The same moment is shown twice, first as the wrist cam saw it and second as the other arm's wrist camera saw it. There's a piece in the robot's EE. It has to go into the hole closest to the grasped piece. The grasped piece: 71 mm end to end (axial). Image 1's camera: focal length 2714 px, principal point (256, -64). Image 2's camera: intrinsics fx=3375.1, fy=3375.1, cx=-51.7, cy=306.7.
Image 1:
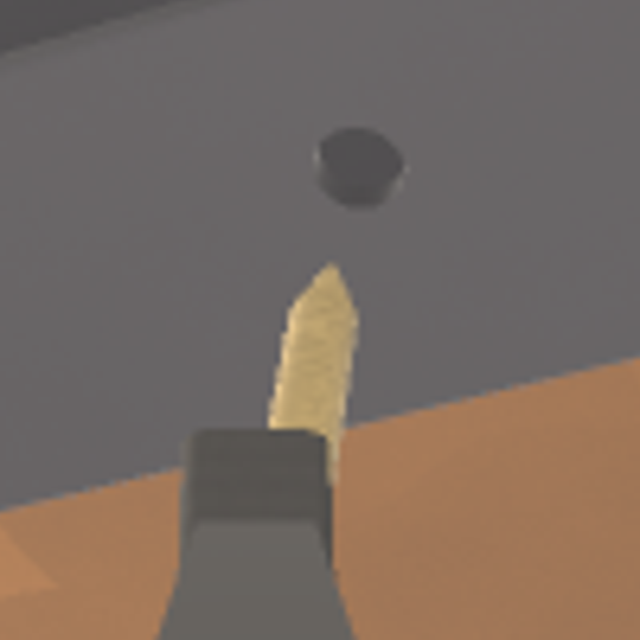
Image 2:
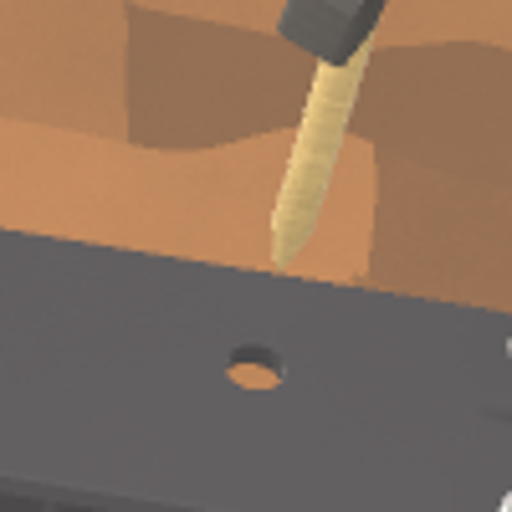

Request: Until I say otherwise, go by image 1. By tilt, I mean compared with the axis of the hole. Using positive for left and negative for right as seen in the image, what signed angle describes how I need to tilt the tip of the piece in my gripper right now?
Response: -3°
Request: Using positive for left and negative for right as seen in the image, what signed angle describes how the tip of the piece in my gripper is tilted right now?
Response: 3°
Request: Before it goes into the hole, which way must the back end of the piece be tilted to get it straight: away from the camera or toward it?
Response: The back end must be tilted 3° away from the camera.
